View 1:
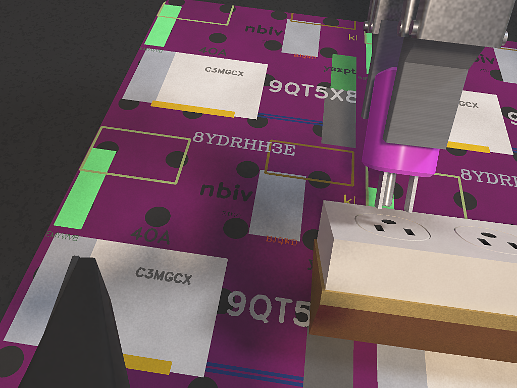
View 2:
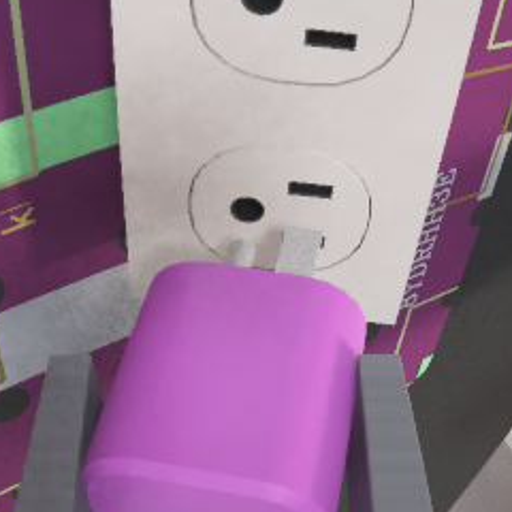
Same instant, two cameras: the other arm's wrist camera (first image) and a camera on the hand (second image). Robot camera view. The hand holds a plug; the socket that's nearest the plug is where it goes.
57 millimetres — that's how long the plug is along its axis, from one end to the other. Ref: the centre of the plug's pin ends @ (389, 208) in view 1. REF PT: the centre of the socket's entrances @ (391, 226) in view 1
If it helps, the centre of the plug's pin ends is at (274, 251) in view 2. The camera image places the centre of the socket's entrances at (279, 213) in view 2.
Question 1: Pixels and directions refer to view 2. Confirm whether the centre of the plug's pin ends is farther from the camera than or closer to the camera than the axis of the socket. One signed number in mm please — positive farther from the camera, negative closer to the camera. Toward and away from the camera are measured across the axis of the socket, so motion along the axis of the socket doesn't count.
+2.5
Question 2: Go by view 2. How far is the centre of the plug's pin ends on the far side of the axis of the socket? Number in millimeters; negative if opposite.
+2.5
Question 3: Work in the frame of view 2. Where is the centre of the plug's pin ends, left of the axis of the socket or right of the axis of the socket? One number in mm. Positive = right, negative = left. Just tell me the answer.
-0.1
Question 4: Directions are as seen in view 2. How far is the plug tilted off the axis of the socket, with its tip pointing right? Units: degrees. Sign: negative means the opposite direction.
+7
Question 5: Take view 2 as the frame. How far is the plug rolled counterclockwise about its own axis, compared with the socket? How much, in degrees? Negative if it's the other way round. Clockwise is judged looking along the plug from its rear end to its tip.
+3
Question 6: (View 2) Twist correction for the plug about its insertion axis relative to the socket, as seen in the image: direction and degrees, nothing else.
clockwise 3°
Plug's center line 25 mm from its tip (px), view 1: (399, 149)
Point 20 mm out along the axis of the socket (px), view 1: (400, 181)
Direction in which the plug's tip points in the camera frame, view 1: [-0.13, 0.98, 0.14]
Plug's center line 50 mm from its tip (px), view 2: (212, 487)
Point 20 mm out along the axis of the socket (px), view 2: (271, 291)
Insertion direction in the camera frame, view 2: [0.09, -0.84, 0.53]
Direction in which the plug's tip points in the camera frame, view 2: [0.20, -0.82, 0.53]
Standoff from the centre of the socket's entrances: 7.9 mm
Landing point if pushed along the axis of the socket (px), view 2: (277, 222)
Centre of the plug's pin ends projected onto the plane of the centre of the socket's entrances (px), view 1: (385, 225)
